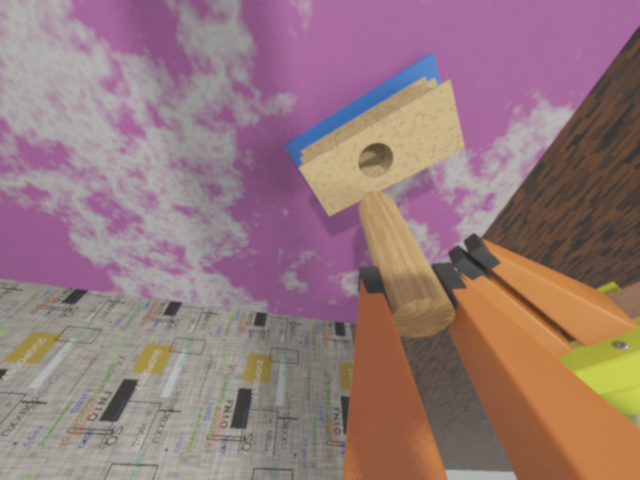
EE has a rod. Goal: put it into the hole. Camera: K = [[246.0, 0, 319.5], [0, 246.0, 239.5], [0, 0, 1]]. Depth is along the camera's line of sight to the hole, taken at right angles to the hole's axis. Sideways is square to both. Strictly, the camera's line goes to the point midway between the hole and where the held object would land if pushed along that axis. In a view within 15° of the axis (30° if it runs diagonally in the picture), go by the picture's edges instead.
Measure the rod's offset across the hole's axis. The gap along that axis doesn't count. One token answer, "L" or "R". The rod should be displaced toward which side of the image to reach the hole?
R
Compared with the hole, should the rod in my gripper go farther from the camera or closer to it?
It should go closer to the camera.
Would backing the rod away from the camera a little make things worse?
Yes
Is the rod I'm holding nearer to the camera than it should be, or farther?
It's farther than it should be.
